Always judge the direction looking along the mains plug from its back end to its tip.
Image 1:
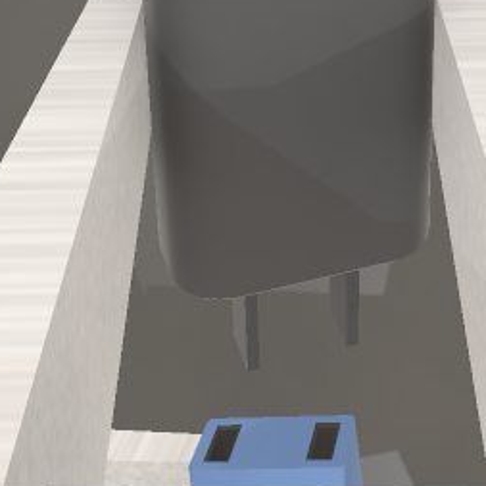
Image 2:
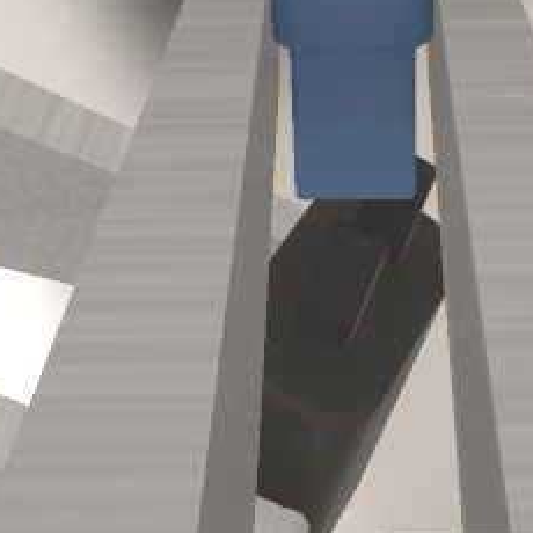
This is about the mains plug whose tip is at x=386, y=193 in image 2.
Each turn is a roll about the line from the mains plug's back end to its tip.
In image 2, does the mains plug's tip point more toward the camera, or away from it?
toward

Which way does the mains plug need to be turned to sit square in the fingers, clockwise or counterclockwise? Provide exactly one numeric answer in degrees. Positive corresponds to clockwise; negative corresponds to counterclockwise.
18

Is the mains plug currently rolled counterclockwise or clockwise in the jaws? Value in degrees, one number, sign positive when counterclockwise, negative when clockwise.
18
